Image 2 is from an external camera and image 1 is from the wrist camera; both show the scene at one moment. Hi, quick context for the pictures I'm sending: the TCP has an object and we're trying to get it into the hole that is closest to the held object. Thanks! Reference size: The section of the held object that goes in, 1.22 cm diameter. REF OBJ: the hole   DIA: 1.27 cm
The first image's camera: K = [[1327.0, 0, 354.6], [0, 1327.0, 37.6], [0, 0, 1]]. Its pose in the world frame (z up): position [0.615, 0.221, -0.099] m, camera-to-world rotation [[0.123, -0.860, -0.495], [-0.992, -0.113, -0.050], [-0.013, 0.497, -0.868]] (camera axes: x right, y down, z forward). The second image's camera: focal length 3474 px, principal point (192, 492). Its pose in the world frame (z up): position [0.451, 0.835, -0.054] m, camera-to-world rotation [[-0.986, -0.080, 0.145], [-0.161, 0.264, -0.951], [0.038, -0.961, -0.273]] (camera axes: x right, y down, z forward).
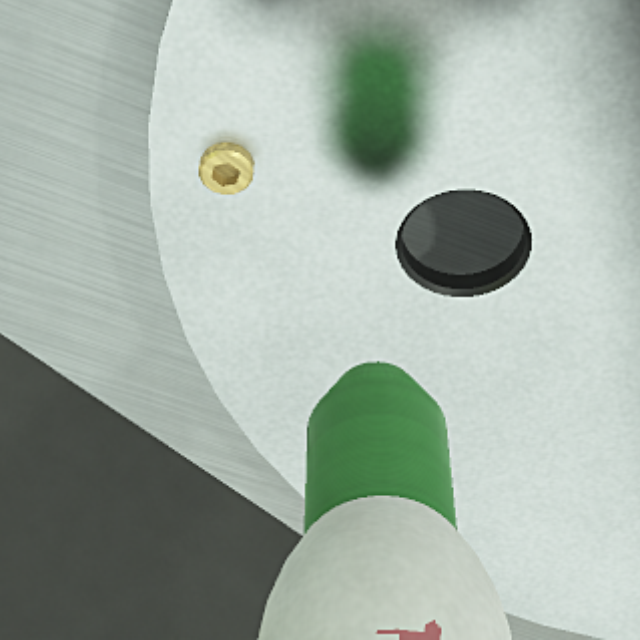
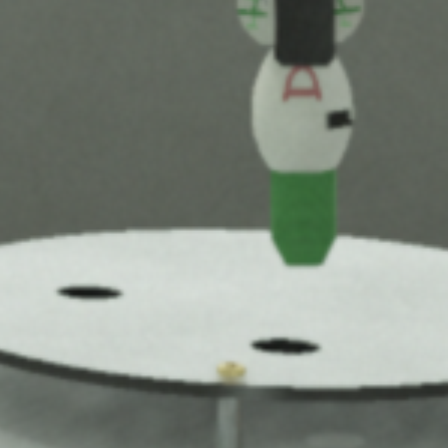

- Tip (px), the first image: (375, 393)
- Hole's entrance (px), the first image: (463, 244)
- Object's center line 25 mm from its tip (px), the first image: (383, 626)
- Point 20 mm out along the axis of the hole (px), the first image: (476, 388)
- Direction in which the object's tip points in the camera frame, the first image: [-0.01, -0.45, 0.90]
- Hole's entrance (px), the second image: (285, 346)
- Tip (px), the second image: (304, 264)
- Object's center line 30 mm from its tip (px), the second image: (302, 103)
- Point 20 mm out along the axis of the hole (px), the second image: (290, 243)
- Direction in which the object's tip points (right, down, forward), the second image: [0.02, 0.97, 0.25]
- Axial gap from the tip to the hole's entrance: 18 mm
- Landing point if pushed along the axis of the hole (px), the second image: (299, 357)
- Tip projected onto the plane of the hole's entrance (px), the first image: (375, 265)

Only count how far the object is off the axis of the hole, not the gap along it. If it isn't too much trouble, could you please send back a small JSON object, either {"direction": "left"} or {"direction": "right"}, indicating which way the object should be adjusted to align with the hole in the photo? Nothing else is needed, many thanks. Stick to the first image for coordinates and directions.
{"direction": "right"}

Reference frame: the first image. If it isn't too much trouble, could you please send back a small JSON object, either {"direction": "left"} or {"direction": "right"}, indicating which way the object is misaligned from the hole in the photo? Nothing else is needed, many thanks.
{"direction": "left"}

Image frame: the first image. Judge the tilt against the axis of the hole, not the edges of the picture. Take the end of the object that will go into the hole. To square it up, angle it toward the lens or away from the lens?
Toward the lens

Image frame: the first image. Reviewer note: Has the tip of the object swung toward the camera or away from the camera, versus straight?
The tip has swung 3° away from the camera.

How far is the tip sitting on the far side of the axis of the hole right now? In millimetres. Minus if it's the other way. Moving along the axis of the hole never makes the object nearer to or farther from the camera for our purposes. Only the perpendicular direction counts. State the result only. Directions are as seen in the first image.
2

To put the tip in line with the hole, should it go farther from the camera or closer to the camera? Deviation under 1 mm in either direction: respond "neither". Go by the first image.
Closer

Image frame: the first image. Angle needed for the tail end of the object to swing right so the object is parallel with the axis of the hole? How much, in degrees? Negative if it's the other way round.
-2
